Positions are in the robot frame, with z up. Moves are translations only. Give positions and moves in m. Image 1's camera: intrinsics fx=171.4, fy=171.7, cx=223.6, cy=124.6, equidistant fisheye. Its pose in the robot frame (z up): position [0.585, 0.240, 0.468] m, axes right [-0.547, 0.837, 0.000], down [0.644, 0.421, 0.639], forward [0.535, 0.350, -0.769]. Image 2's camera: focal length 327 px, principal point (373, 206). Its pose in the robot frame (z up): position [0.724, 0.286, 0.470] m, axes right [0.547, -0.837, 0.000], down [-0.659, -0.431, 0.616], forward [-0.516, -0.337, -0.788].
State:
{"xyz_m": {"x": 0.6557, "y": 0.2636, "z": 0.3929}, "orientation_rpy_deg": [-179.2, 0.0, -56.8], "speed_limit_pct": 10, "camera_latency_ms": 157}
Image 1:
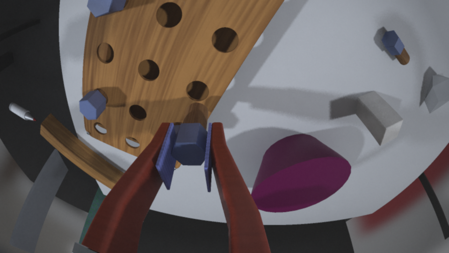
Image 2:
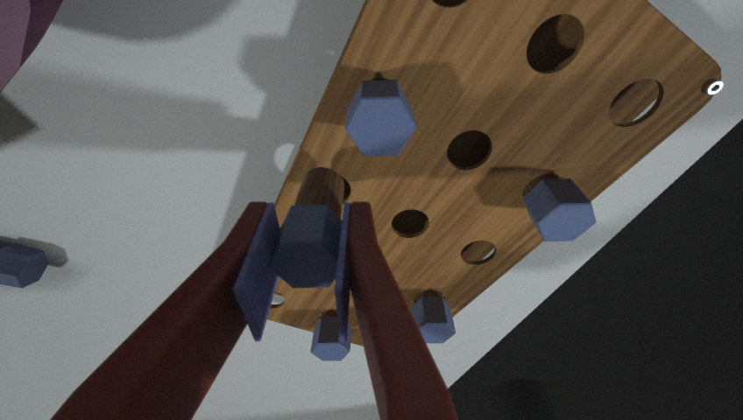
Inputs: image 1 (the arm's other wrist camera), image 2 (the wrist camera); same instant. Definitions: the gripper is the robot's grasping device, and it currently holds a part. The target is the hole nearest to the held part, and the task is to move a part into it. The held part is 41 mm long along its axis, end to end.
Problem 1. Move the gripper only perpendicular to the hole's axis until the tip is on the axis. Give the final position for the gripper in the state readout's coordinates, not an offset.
{"x": 0.6472, "y": 0.2573, "z": 0.3929}
